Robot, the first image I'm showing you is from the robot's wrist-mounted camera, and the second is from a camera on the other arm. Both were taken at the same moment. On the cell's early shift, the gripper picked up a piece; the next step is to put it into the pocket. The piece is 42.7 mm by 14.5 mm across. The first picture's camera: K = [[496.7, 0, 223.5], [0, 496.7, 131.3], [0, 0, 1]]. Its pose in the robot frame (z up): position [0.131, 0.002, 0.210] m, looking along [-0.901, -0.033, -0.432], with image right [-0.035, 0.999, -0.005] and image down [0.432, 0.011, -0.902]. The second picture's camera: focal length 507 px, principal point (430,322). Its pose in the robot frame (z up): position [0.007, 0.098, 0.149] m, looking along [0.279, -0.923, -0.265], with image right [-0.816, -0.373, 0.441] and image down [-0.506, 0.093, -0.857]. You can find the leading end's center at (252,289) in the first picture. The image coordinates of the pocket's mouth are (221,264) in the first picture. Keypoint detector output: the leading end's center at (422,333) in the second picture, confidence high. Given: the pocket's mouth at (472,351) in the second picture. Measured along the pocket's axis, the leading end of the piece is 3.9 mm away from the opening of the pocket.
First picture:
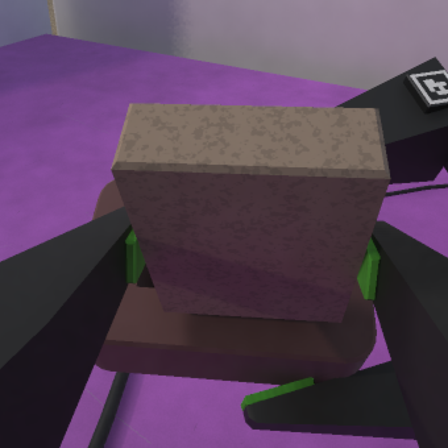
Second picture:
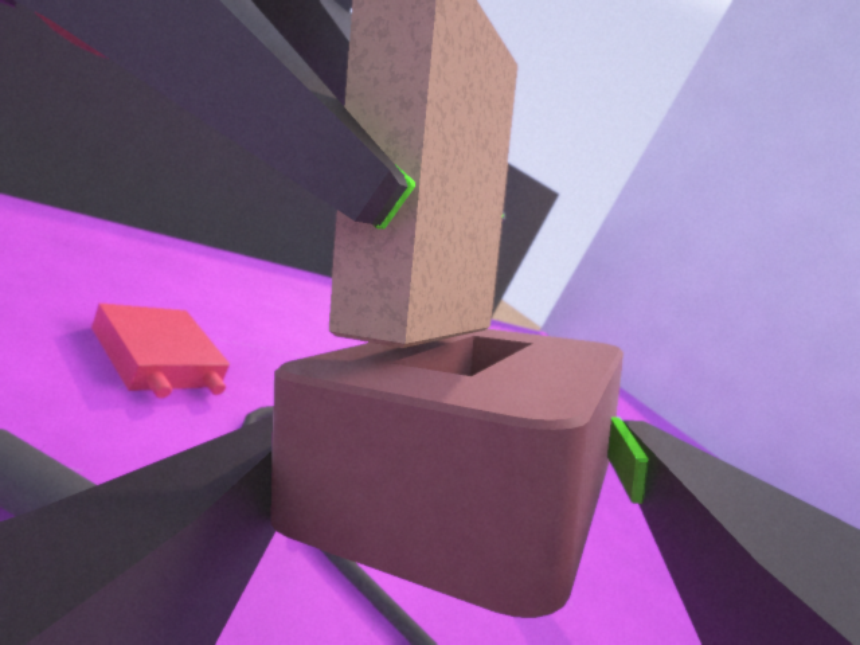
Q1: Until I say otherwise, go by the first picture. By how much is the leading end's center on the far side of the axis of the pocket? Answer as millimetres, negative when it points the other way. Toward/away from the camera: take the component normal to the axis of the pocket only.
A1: -8

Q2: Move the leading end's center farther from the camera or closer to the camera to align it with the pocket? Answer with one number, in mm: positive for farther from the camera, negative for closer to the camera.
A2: +8
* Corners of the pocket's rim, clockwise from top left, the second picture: (389,363), (473,335), (533,343), (471,376)
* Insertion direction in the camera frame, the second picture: [-0.06, 0.99, 0.13]

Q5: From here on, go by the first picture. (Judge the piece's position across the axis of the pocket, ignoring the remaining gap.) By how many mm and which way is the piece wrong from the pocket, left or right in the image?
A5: 8 mm right

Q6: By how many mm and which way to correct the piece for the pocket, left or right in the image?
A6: 8 mm left
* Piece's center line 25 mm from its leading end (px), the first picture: (251,240)
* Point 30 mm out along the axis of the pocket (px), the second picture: (483,205)

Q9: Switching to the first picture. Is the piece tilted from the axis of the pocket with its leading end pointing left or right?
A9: Right
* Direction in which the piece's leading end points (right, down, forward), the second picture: [-0.09, 0.99, 0.10]

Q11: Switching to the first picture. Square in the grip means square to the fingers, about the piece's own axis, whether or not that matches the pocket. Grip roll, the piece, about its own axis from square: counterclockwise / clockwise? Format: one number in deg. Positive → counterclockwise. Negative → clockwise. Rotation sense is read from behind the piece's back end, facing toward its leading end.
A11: 0.0
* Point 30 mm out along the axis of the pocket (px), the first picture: (218,205)
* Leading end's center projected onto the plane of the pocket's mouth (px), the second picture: (420,352)

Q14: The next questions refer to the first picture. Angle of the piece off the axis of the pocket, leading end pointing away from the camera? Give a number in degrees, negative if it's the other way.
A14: -1.1

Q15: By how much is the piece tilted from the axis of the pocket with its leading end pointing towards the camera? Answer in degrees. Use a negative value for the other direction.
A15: +1.1

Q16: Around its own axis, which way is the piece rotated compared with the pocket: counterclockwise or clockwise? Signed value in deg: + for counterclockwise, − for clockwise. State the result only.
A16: 0.0
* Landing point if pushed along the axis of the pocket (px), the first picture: (252,295)
